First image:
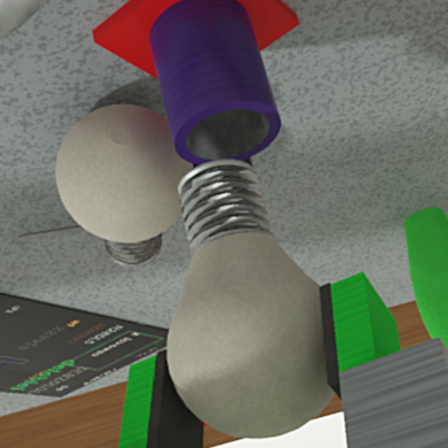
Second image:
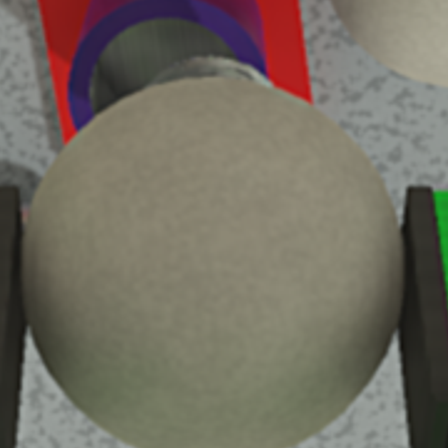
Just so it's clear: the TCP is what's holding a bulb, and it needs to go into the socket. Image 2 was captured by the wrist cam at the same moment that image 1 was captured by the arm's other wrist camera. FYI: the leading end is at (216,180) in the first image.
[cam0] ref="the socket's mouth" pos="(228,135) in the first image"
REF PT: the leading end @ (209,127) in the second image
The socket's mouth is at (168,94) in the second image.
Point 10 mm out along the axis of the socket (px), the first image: (239,176)
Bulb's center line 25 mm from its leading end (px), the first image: (242,290)
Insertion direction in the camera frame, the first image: [-0.24, -0.91, 0.35]
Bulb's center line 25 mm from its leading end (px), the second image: (211,216)
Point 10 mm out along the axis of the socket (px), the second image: (165,121)
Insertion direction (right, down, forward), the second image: [0.01, -0.32, 0.95]
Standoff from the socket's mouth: 9.2 mm
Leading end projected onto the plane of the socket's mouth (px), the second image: (209,103)
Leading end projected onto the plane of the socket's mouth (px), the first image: (207,143)

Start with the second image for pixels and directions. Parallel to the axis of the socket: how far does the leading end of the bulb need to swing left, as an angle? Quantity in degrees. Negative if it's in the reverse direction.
-1

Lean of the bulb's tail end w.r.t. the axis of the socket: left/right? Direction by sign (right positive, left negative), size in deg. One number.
+1

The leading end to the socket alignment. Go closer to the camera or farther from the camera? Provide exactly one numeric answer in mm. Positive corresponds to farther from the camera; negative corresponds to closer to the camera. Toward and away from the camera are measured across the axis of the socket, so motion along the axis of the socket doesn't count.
-0.8

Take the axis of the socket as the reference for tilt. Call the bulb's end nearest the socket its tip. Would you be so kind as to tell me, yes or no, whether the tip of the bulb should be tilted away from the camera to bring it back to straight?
Yes

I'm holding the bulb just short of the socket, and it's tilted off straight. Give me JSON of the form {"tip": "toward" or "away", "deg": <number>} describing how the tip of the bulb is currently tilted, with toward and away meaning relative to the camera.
{"tip": "toward", "deg": 2}

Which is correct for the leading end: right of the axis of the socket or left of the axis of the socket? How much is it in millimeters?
4.7 mm right
